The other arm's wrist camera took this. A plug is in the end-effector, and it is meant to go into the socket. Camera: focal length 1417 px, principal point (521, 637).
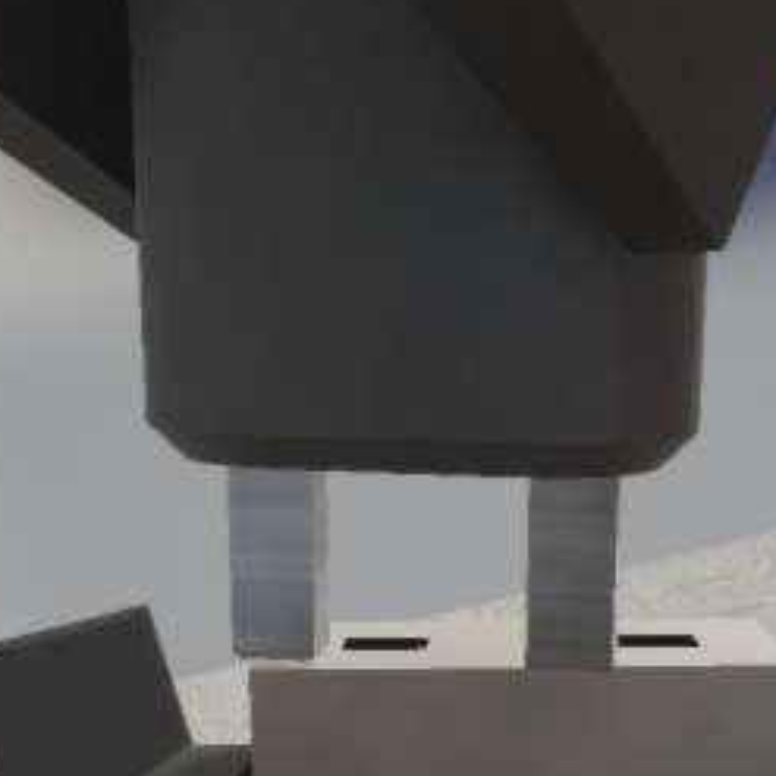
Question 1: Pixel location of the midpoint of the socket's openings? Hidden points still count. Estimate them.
(520, 642)
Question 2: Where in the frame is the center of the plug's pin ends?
(424, 662)
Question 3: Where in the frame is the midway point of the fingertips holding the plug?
(466, 179)
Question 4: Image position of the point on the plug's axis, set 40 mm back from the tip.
(426, 92)
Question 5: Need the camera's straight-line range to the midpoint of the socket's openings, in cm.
11.6 cm
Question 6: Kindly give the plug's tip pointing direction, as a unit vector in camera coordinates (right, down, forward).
[-0.02, 0.97, 0.23]
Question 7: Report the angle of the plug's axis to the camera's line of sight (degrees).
76°
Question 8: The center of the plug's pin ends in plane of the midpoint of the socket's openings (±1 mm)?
yes
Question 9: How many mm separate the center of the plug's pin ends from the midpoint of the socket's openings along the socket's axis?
1 mm
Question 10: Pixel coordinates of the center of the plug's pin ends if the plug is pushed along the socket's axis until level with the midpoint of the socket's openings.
(424, 672)
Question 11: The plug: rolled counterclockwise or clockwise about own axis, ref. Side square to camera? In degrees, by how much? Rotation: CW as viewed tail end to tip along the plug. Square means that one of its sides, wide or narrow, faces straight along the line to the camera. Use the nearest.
clockwise, 12°
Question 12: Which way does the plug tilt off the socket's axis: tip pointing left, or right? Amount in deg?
left, 1°
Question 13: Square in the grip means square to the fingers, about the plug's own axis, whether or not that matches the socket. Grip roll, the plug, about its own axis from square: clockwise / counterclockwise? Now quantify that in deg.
counterclockwise, 31°
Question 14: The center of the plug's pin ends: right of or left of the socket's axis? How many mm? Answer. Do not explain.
left, 8 mm
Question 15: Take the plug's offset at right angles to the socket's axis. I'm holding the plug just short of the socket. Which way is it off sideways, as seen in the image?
Left.
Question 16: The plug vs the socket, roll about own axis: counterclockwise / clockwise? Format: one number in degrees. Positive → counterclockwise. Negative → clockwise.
-10
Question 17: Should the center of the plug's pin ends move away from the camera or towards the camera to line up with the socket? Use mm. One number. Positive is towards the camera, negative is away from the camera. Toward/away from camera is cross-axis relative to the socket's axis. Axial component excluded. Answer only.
-10
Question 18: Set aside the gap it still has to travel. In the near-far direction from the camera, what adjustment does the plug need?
Move it farther from the camera.
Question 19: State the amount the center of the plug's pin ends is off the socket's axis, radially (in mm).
12 mm
